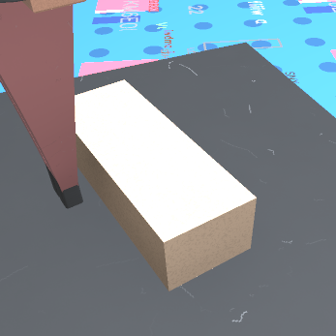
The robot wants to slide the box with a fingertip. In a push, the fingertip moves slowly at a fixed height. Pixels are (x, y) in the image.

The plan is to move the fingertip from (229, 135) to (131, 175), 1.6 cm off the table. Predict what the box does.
It slides along with almost no turn.
